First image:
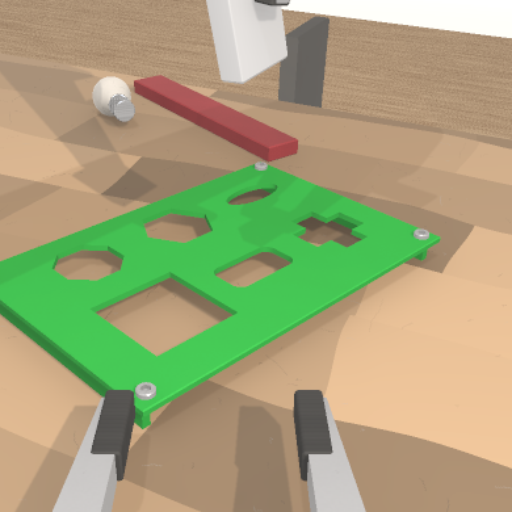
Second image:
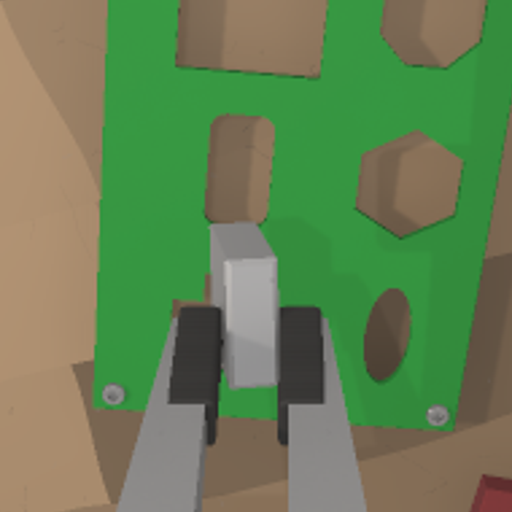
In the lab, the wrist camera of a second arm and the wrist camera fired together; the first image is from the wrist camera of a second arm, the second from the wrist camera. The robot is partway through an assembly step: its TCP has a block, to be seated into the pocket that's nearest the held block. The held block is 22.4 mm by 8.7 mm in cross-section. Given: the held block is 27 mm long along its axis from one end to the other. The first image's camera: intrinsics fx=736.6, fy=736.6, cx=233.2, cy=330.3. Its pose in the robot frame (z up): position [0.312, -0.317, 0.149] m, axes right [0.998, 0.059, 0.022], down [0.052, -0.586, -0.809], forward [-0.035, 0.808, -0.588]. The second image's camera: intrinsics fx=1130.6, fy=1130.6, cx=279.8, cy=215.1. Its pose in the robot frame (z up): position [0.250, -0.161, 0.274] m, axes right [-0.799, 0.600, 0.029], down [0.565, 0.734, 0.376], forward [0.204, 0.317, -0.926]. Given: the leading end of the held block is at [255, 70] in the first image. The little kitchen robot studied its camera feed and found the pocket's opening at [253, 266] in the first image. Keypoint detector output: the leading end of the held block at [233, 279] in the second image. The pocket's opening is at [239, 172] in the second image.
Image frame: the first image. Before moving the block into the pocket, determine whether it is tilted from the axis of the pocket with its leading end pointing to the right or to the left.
right

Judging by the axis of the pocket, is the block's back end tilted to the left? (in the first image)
yes

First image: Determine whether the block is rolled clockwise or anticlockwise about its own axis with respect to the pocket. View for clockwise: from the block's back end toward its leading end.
anticlockwise

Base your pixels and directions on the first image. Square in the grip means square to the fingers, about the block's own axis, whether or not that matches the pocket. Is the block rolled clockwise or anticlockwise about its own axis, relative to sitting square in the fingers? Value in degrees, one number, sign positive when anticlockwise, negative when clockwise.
1

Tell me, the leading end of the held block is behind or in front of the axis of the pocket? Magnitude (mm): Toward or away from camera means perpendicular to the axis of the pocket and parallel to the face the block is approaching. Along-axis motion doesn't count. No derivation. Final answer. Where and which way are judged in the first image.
in front, 3.9 mm

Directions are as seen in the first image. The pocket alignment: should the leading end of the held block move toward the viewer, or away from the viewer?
away

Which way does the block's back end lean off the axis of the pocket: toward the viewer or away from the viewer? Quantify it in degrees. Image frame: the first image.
toward, 2°
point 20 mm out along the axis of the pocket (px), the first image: [256, 216]
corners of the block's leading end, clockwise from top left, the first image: [223, 82], [267, 56], [286, 58], [242, 84]
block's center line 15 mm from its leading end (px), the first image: [247, 19]
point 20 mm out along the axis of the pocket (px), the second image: [238, 202]
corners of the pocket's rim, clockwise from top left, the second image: [211, 112], [277, 117], [266, 230], [202, 225]
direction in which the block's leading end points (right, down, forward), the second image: [-0.16, -0.23, 0.96]
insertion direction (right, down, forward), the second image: [-0.03, -0.38, 0.93]
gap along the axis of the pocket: 71.2 mm
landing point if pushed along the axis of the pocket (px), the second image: [236, 155]
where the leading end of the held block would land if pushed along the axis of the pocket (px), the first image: [247, 271]
